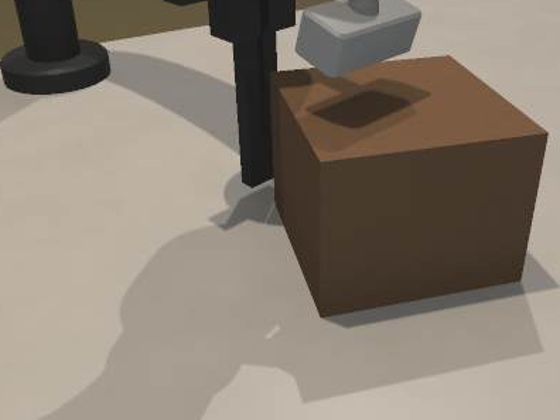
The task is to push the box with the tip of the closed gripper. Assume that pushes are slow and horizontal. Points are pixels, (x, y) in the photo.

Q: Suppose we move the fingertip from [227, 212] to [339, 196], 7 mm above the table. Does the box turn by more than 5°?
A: Yes

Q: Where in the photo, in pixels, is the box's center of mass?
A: [391, 173]
